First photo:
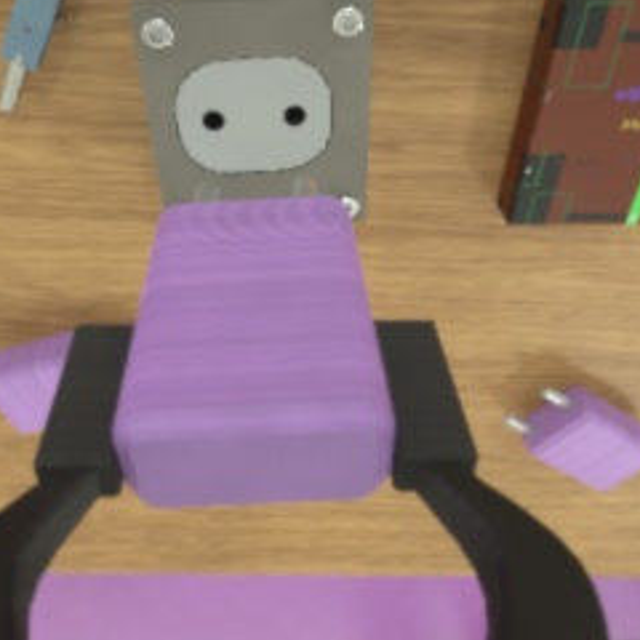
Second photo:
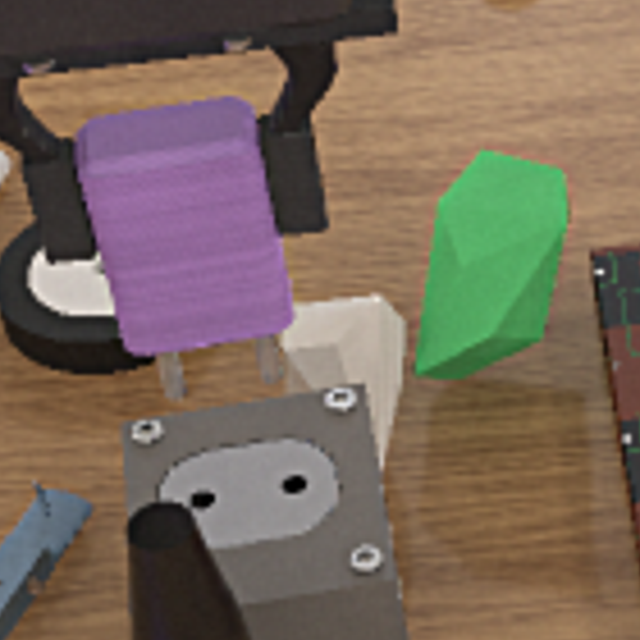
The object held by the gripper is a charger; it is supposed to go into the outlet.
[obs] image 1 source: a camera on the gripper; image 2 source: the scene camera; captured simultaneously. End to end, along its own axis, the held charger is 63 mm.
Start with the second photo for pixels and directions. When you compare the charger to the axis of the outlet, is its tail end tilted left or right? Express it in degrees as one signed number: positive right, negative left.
0
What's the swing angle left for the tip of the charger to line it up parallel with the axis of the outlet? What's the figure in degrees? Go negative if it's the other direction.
0
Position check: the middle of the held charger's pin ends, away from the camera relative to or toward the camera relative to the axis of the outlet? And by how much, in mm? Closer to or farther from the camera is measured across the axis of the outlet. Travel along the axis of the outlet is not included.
Toward, 0.2 mm
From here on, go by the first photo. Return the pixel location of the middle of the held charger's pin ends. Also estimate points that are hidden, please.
[255, 186]
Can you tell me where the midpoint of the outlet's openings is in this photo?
[254, 118]
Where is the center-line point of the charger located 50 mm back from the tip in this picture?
[255, 383]
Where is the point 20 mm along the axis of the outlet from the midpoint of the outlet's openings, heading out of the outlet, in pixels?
[254, 160]
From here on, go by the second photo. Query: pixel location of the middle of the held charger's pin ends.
[224, 385]
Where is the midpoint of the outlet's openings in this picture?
[248, 492]
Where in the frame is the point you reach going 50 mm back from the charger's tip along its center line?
[177, 185]
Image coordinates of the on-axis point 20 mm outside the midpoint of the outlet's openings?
[232, 421]
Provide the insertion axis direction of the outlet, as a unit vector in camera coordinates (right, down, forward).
[0.04, 0.69, 0.72]
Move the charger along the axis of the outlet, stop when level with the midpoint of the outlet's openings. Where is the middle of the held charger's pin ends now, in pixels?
[248, 492]
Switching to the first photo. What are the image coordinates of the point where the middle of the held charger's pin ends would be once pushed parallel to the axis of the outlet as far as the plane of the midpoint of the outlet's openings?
[254, 119]
